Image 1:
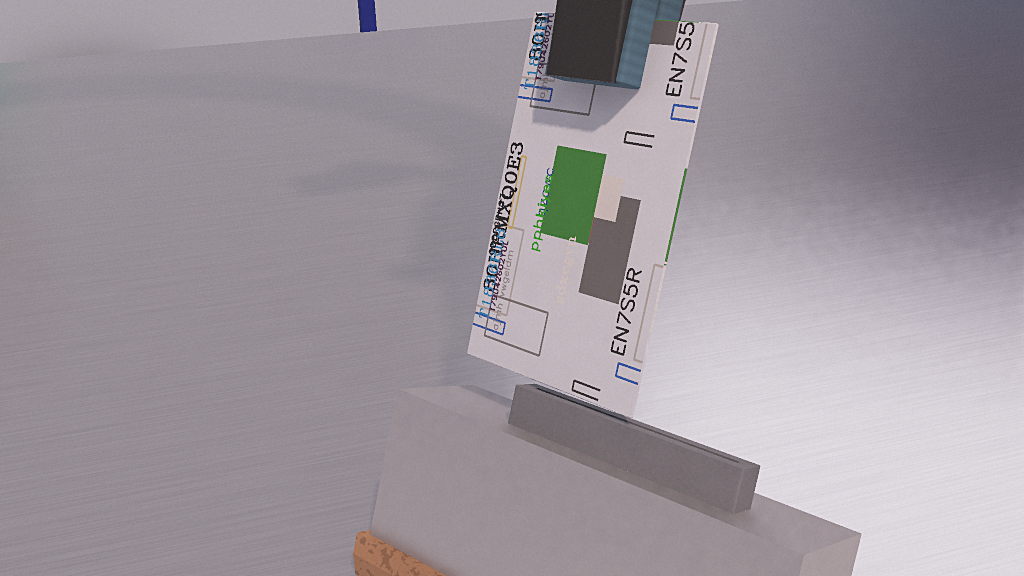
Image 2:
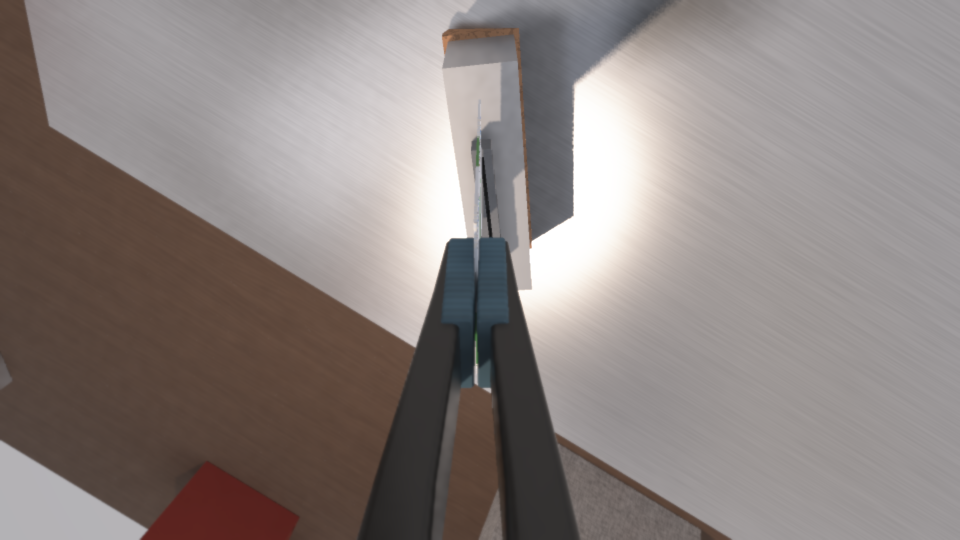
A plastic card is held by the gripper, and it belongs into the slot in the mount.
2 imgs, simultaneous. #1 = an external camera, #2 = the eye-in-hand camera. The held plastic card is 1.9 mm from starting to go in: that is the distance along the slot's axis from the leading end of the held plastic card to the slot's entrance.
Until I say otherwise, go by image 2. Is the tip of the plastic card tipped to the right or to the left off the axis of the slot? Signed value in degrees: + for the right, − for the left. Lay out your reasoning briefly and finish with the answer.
Tip at [480, 166]
50 mm back along its center line: [478, 234]
If it were straight, that would be at [478, 234]
The difference has a component of 0.0 px to the right
At about 3.07 px/mm, that's 0.0 / 3.07 = 0.0 mm
Its back end leans asin(0.0 / 50) = 0° that way
So: 0

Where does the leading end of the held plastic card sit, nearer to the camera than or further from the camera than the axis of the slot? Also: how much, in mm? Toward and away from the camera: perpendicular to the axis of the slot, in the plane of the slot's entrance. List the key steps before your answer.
Image 2: tip at [480, 166], slot at [488, 216]
Image 1: tip at [544, 383], slot at [630, 422]
Let g be the gap along the axis, d the offset away from image 2's camera, and s the offset to the right in image 2
s ≈ -3.6 mm
In image 2 it looks -19.9 mm out along the axis: 0.52 g + 0.86 d + 0.01 s = -19.9
In image 1 it looks 4.3 mm out along the axis: 0.98 g - 0.13 d + 0.17 s = 4.3
Solving: g = 1.8 mm, d = -24.2 mm
So: nearer, 24.2 mm

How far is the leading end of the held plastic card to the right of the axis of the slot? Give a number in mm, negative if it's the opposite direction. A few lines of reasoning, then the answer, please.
Tip at [480, 166], slot at [488, 216]
Gap along the axis ≈ 1.9 mm
Pushed straight in, it lands at [480, 163]
Its miss has a component of 8.7 px to the left
Scale that way ≈ 2.42 px/mm
Offset = 8.7 / 2.42 = 3.6 mm
So: -3.6

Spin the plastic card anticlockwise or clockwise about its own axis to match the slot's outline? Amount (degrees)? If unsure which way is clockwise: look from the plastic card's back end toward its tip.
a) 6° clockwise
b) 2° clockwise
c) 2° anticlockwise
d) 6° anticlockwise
d
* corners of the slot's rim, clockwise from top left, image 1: [535, 388], [540, 388], [737, 461], [734, 461]
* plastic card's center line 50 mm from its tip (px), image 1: [587, 174]
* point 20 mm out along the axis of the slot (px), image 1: [649, 335]
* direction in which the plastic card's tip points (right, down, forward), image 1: [-0.20, 0.97, 0.11]
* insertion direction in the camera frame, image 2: [0.01, -0.60, 0.80]
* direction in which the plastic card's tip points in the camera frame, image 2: [0.01, -0.60, 0.80]
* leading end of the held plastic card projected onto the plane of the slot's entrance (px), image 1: [542, 391]
